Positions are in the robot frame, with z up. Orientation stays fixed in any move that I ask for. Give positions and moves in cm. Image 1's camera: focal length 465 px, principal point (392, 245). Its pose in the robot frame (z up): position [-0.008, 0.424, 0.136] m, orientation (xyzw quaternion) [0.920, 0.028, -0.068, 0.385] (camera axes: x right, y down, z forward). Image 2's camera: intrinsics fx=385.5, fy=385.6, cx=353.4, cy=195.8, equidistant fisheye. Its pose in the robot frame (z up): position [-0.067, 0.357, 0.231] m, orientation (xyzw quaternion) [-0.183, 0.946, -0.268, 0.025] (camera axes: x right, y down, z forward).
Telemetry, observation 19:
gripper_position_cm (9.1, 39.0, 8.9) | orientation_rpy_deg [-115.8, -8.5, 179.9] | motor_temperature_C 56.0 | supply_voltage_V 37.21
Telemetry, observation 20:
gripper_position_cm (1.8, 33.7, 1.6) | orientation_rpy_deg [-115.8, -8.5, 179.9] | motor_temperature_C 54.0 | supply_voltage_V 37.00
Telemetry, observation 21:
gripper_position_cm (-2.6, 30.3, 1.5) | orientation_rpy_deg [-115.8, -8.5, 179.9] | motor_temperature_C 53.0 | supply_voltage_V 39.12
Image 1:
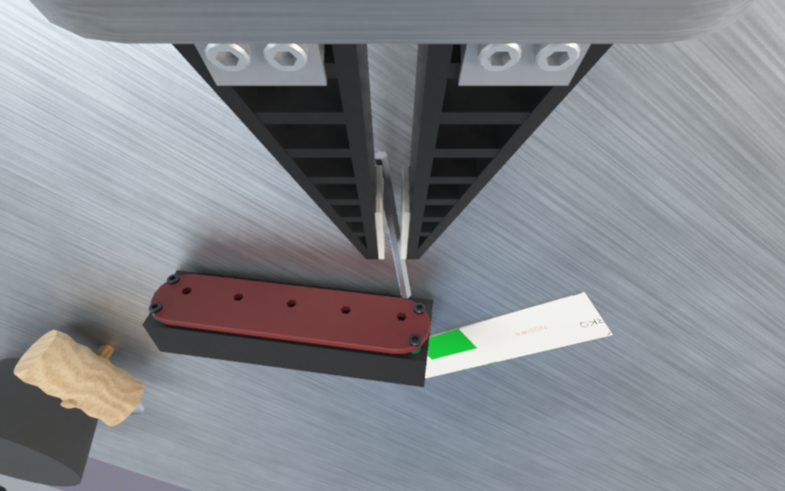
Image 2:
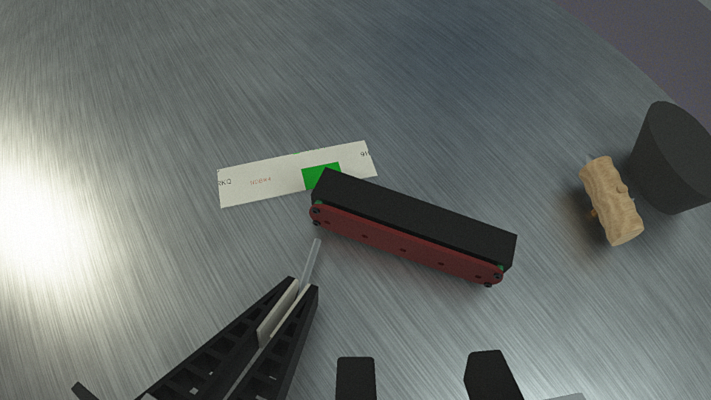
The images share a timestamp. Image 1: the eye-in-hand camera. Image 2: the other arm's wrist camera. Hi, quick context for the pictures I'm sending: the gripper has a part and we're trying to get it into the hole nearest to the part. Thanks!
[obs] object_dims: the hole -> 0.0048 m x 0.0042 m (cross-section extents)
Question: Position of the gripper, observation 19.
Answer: (9.1, 39.0, 8.9)
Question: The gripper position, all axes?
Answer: (-2.6, 30.3, 1.5)
